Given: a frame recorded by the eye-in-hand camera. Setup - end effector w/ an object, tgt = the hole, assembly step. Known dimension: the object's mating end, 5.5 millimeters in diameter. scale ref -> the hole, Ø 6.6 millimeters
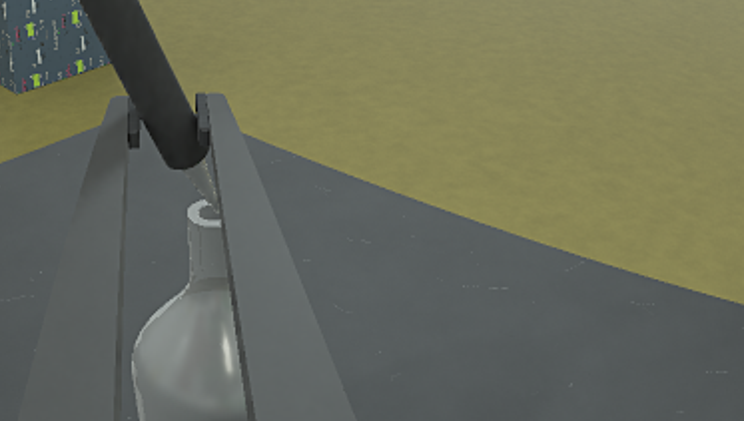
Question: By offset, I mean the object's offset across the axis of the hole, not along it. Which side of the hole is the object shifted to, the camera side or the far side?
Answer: The camera side, 7.3 mm.
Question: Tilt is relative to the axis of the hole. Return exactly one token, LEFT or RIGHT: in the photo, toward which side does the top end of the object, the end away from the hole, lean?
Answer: LEFT
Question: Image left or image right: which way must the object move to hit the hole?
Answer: Image left
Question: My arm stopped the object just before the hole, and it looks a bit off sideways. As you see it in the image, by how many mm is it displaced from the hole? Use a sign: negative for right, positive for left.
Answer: -1.3 mm
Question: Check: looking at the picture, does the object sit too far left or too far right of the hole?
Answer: Too far right
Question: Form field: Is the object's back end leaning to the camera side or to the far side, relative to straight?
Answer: The back end leans 8° to the camera side.
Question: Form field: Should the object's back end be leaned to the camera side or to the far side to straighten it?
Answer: The back end should be leaned 8° to the far side.
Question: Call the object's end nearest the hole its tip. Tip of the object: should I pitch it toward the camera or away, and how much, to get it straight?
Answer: Toward, 8°
